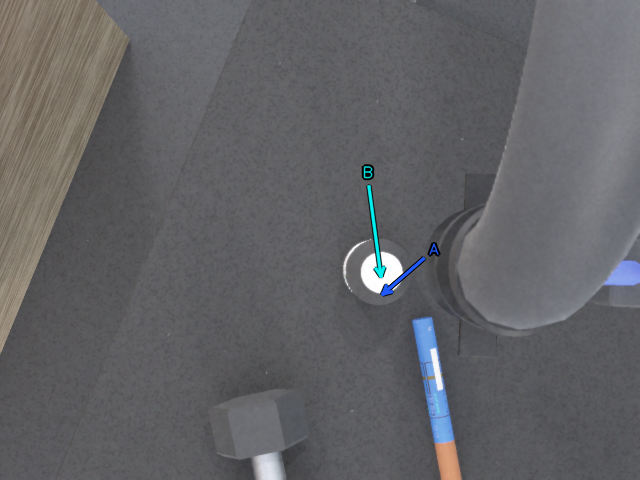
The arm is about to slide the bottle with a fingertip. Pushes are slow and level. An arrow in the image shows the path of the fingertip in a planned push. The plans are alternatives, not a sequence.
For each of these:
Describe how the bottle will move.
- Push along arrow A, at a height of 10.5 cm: It starts to tip over.
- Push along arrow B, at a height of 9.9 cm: It starts to tip over.
